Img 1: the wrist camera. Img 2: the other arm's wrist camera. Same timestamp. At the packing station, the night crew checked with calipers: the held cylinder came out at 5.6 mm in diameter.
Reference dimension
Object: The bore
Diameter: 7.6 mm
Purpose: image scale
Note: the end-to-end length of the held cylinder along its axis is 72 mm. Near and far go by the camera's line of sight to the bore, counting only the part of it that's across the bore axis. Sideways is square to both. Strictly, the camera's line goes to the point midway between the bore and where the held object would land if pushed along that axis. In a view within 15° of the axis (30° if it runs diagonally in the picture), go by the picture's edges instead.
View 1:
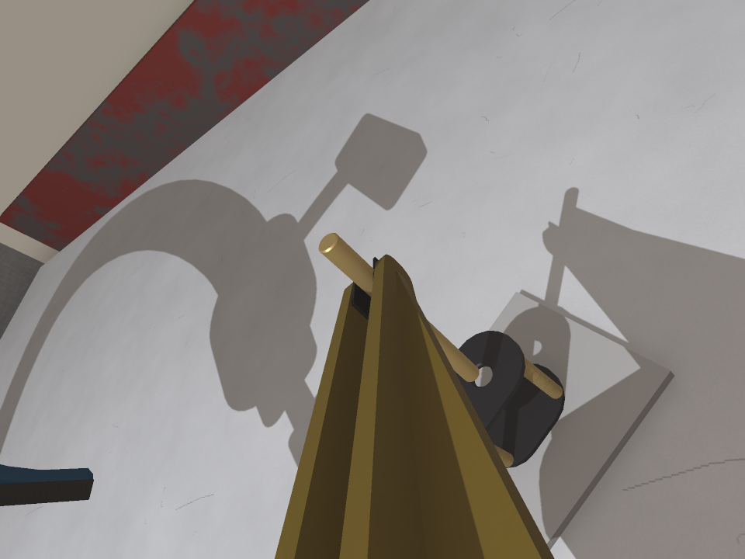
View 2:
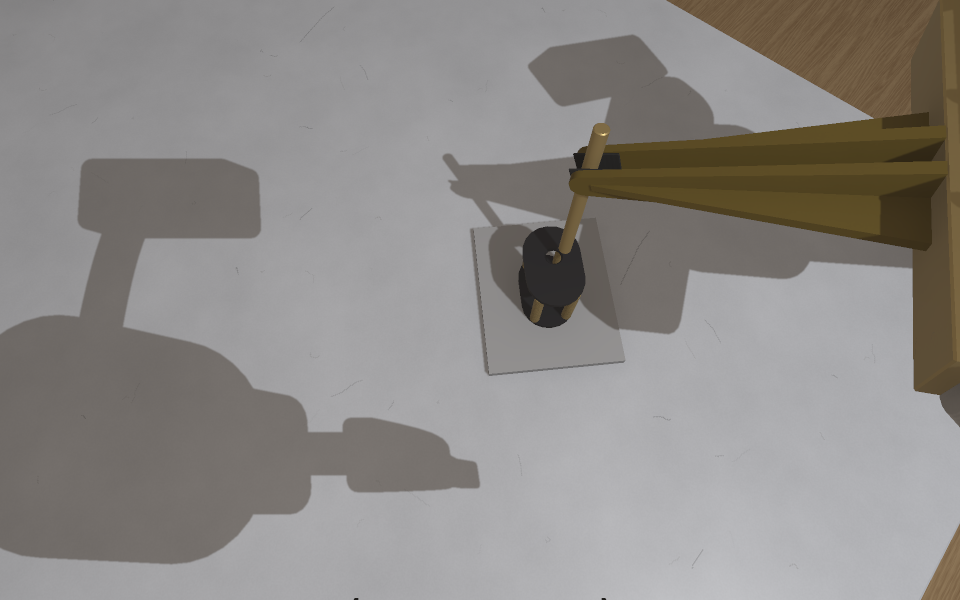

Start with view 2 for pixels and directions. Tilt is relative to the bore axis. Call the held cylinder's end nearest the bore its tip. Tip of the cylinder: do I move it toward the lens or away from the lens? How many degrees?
Away from the lens, 5°

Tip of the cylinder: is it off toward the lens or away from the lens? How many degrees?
Toward the lens, 5°

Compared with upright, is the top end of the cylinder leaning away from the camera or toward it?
away

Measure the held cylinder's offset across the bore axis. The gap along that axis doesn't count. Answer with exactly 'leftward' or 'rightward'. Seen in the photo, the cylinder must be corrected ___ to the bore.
leftward

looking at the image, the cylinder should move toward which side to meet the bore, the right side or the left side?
the left side

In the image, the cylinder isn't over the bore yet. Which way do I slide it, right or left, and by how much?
Left, 3.9 mm
